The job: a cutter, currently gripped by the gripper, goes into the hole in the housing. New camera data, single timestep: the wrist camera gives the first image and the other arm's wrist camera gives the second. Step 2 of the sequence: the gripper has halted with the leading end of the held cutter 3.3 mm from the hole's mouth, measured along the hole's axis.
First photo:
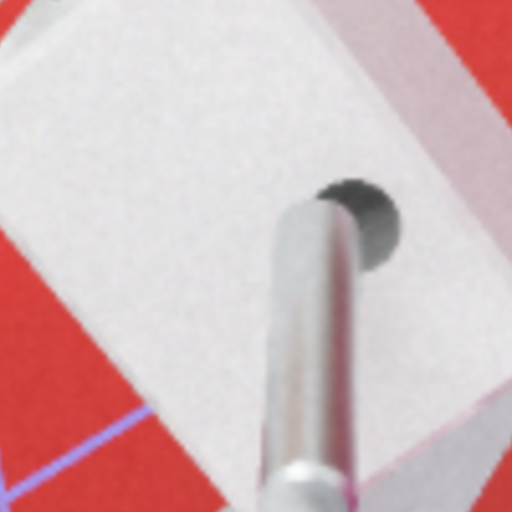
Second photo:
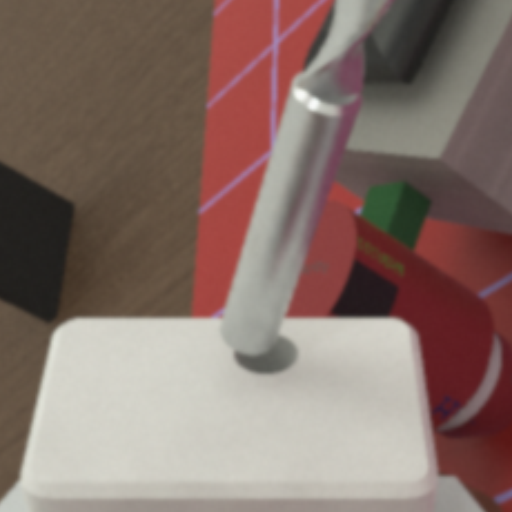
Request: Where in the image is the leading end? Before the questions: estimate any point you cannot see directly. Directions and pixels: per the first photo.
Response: (316,231)

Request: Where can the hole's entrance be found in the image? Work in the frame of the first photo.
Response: (352,227)

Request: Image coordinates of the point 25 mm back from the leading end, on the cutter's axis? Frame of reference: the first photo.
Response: (309,460)

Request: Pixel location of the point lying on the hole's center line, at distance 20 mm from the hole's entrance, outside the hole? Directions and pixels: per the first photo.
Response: (344,315)

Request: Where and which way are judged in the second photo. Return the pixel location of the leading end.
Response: (246,336)

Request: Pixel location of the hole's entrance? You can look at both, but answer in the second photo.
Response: (266,353)

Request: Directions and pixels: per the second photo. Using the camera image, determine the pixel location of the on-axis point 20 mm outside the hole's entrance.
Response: (264,178)

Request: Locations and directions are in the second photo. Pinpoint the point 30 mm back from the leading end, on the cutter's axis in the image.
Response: (330,82)

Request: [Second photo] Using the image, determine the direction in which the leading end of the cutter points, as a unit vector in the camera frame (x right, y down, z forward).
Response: [-0.24, 0.59, 0.77]

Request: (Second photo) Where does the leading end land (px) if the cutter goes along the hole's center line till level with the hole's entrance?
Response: (247,362)

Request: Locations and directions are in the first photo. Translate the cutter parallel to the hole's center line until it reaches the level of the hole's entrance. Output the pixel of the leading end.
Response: (318,218)

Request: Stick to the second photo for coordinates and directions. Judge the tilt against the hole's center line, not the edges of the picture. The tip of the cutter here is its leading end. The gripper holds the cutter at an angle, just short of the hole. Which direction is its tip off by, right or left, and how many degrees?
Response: Left, 13 degrees

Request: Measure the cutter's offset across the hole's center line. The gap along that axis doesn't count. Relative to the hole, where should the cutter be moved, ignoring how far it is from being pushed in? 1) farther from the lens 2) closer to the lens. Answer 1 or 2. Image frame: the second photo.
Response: 1

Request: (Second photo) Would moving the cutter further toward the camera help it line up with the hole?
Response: No

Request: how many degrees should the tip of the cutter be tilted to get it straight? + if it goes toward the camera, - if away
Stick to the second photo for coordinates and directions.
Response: +10°

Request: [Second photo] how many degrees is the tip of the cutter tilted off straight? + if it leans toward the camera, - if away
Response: -10°

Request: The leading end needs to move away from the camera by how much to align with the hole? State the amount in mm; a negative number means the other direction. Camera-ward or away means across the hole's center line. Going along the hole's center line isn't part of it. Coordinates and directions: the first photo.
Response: 0
